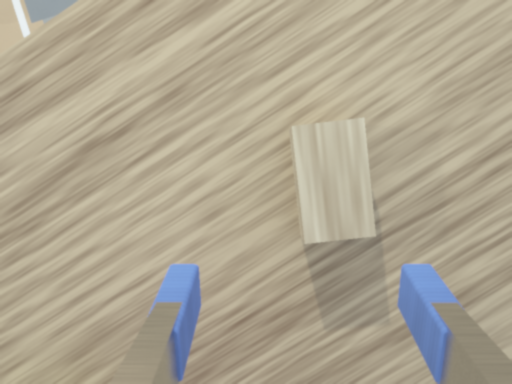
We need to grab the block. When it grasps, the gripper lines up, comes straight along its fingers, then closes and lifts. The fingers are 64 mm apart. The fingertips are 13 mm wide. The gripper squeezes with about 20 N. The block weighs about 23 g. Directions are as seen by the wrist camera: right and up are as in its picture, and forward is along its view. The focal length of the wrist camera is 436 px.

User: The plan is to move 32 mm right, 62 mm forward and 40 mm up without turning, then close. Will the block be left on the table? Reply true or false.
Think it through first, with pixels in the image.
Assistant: Open fingertips: (284, 171) and (423, 170)
Their height above the table: 9 mm
Way in: clear.
The fingers overlap it by 18 mm from their tips.
Width at the pads: 30 mm
Once gripped, the pads press on it head-on.
Weight: about 23 g
Center of mass: (330, 180)
The pads can hold that.
Answer: false
